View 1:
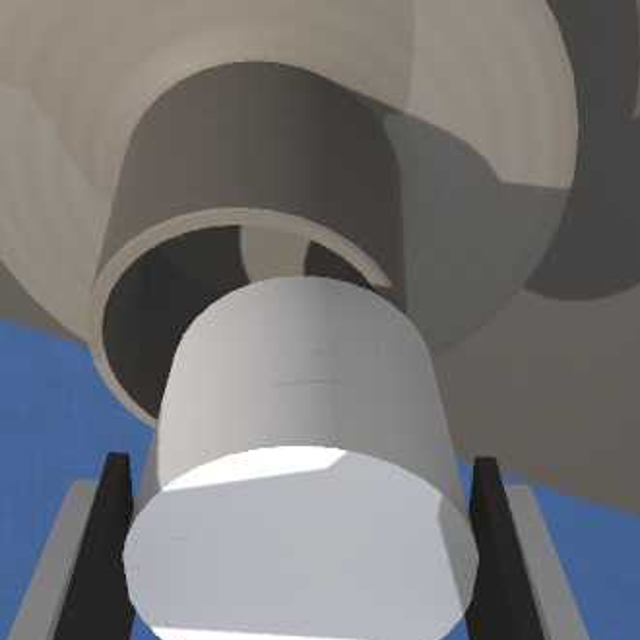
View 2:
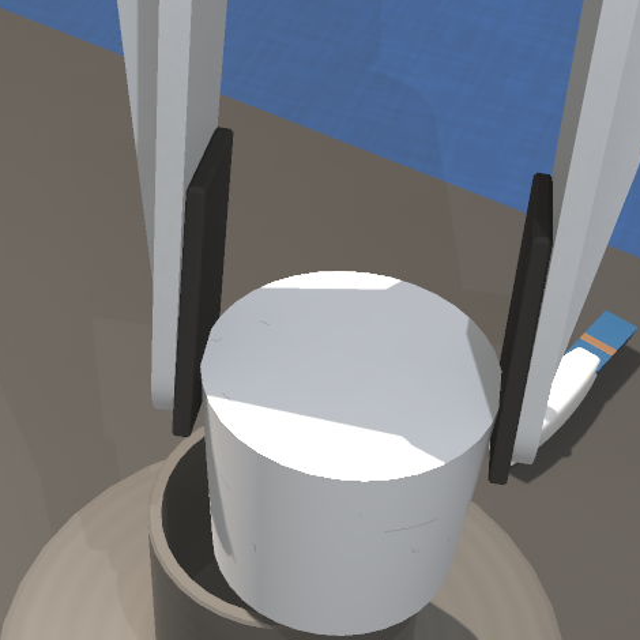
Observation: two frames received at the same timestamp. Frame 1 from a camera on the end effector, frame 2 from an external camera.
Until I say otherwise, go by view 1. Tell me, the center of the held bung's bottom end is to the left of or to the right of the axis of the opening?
right
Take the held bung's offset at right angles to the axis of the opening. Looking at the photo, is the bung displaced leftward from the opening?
No
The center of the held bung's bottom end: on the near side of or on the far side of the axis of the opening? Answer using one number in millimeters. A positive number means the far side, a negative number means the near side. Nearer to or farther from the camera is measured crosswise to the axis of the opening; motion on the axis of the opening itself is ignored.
4.5
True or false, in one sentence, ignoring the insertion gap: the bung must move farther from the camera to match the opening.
False, it must not move farther from the camera.
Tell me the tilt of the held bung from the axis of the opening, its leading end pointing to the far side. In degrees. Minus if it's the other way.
4.3
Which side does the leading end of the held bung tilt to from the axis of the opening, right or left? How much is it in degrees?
left, 1.1°
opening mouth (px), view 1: [247, 348]
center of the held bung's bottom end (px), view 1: [302, 388]
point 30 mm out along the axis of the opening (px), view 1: [228, 545]
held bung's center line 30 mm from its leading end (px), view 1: [300, 573]
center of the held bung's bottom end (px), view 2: [333, 537]
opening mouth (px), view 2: [289, 507]
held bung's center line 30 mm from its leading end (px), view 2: [352, 372]
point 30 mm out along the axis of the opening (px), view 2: [294, 356]
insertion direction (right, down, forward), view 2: [-0.05, 0.71, 0.71]
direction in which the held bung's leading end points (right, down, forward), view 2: [-0.09, 0.75, 0.65]
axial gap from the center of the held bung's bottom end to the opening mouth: 1.4 mm
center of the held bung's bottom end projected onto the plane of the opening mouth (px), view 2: [332, 543]
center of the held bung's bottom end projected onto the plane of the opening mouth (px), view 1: [303, 380]
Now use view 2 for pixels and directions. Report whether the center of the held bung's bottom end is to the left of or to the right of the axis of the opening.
right
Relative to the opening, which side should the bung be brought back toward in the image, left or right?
Left
